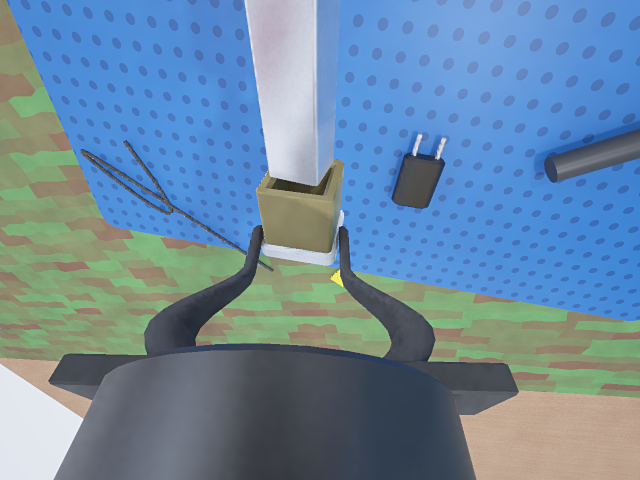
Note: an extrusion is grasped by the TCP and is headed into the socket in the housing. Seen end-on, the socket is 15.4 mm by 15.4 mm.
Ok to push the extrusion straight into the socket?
Not yet. Twist the extrusion 9 degrees anticlockwise, as seen from its back end. Then slide it straight in.
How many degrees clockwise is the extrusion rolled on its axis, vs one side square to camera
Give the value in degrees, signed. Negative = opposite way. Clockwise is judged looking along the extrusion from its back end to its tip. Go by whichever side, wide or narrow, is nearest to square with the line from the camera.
24
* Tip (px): (302, 167)
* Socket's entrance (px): (302, 174)
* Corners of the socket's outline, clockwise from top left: (285, 159), (332, 164), (323, 193), (270, 186)
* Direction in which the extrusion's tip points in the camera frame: [0.00, 0.70, 0.72]
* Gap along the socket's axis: 2.3 mm
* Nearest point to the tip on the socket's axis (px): (302, 168)
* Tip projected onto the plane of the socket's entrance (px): (302, 174)
